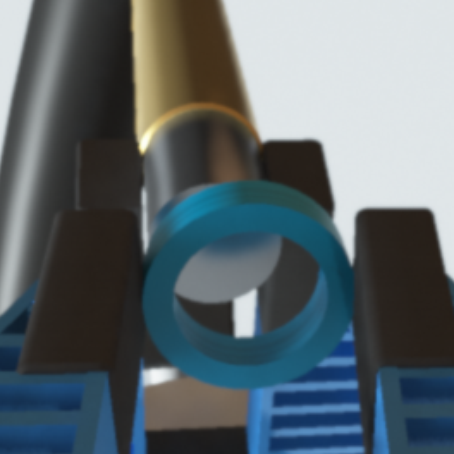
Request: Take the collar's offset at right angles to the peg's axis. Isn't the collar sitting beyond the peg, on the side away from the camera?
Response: No
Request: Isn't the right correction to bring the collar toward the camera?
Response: No
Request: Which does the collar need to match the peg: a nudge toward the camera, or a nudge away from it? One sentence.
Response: It needs a nudge away from the camera.
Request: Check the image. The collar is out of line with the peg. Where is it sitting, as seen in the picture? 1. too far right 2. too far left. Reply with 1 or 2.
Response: 1
